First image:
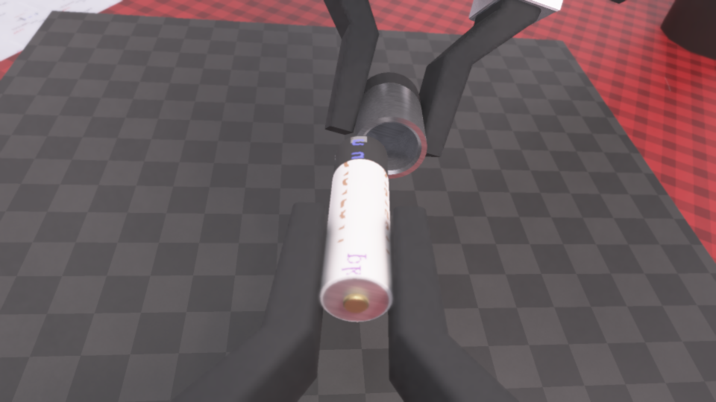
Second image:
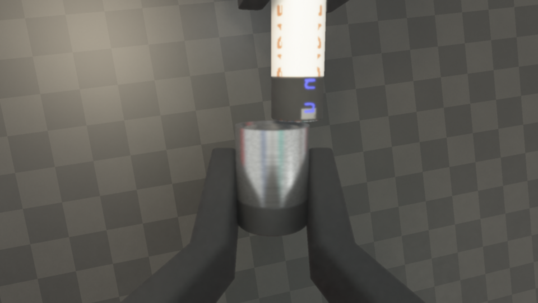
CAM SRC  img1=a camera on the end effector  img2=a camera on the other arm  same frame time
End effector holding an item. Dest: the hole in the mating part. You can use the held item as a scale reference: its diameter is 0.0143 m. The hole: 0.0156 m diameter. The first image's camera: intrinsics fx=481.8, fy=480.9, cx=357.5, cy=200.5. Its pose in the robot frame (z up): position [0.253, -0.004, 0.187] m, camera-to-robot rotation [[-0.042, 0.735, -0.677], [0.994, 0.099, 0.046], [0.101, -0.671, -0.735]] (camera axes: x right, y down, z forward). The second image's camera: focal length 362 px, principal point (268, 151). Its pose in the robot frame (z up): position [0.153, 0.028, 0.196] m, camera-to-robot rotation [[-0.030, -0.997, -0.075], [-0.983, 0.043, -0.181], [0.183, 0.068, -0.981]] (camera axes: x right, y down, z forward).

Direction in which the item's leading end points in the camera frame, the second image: [0.00, 0.98, 0.21]
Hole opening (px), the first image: (390, 149)
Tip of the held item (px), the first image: (361, 156)
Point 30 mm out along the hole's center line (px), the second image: (272, 6)
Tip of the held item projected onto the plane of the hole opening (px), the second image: (296, 122)
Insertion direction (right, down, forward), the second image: [0.00, 0.98, 0.21]
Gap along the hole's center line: 1.1 mm
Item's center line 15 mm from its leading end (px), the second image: (297, 63)

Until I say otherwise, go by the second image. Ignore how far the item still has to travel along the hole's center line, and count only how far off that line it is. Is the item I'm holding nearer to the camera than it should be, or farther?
It's farther than it should be.
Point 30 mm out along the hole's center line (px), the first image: (393, 221)
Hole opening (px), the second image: (272, 124)
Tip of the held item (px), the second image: (296, 118)
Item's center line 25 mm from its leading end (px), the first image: (359, 216)
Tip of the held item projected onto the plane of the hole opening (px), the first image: (361, 154)
